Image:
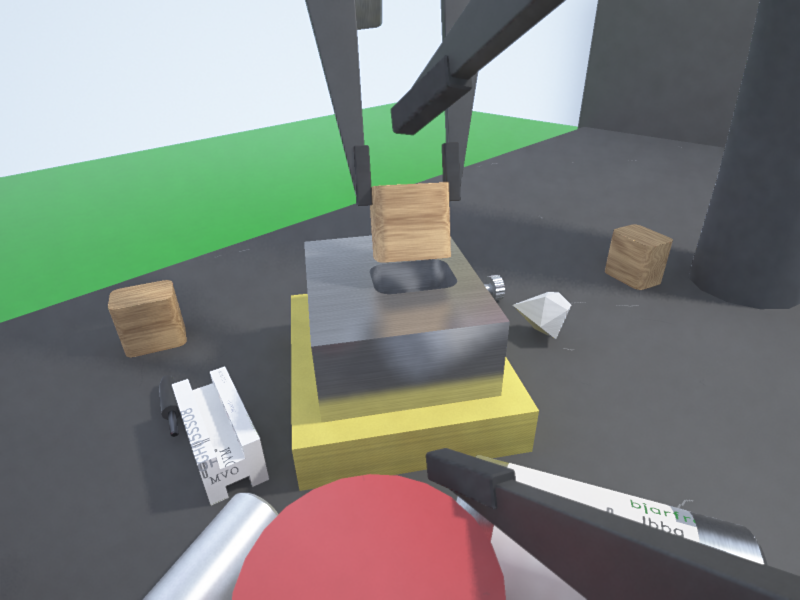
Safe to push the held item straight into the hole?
Not yet. Swing the held item's upper end 2° right and 20° towards the camera, pivoting on its lower end. Shift the held item 3 mm towards the camera. Then guide it straight in.
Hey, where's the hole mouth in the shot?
[412, 275]
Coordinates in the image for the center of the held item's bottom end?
[411, 257]
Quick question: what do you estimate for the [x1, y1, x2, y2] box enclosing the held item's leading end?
[372, 252, 453, 263]
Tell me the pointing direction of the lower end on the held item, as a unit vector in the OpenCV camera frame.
[0.05, 0.98, 0.19]
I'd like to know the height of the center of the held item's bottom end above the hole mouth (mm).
9 mm
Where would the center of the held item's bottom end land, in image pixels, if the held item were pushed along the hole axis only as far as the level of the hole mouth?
[411, 273]
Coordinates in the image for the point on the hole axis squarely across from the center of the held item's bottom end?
[412, 259]
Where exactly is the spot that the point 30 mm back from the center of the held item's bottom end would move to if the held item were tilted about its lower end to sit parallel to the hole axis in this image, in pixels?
[410, 202]
